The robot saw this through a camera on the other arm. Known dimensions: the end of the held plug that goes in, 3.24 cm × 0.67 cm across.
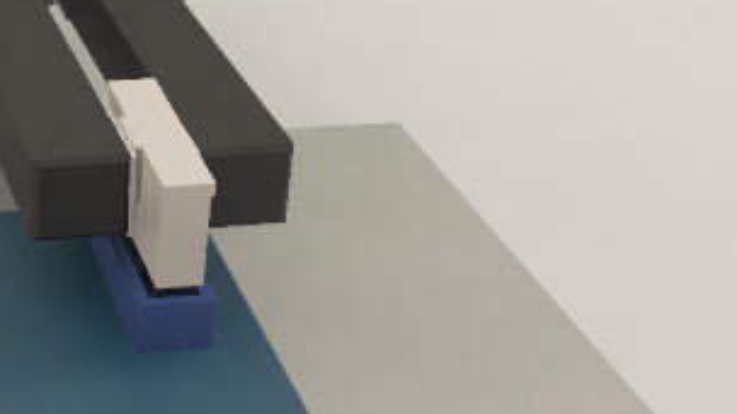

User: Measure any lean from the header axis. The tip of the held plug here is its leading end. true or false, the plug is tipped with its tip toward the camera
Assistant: false
